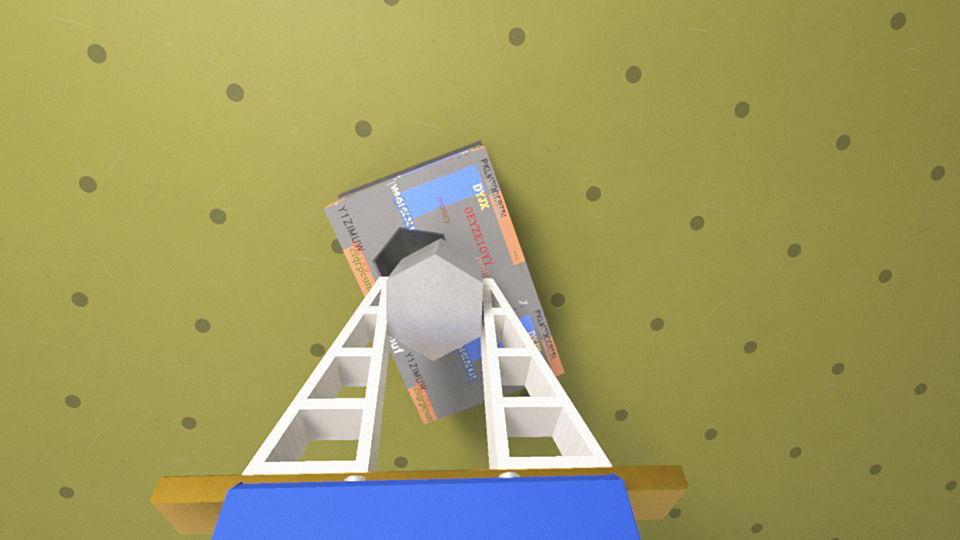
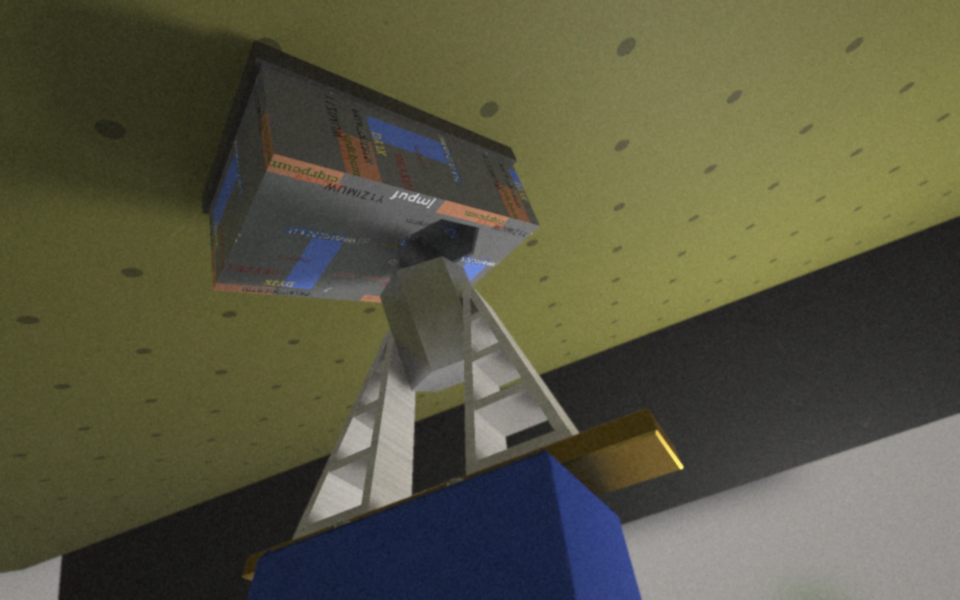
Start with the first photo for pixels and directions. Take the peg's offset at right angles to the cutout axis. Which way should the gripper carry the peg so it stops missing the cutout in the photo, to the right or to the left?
It should carry it to the left.
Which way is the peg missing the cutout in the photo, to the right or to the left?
It's missing it to the right.
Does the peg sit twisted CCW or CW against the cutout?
It sits twisted 22° CW.
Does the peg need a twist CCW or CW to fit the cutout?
It needs a 22° twist CCW.
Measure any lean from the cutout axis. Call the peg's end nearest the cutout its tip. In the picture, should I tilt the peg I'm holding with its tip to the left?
Yes
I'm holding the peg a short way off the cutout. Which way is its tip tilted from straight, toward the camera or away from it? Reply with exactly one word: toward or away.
away
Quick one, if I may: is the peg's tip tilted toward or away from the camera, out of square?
Away
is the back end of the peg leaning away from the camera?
no
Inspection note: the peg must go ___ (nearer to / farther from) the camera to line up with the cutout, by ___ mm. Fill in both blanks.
Nearer to, 1.4 mm
